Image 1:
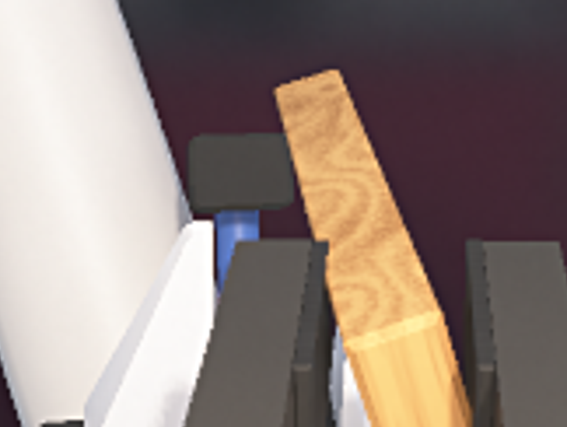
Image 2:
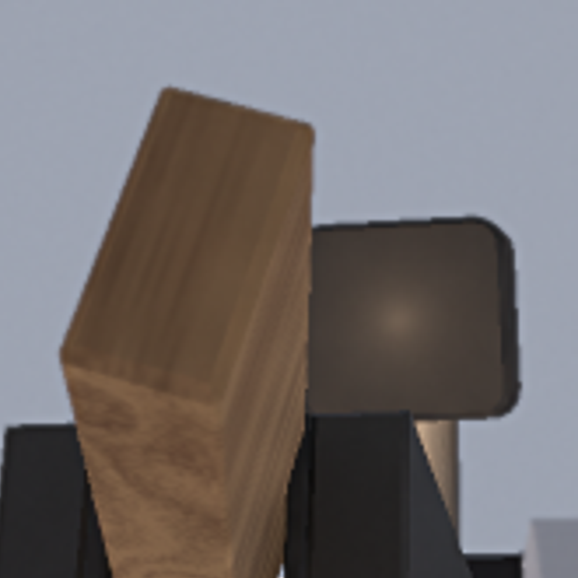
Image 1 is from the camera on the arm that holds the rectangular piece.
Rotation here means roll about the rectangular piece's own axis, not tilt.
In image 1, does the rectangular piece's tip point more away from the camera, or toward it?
Away
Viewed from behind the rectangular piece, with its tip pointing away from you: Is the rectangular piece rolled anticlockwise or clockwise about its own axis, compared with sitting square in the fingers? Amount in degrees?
15.0° anticlockwise
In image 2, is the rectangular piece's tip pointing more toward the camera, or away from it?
Toward
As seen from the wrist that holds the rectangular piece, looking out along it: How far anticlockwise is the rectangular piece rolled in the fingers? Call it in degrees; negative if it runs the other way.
15.0
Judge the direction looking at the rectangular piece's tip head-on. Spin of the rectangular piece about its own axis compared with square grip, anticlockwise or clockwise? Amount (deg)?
15.0° clockwise
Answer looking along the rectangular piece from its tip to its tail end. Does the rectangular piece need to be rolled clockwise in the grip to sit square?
No
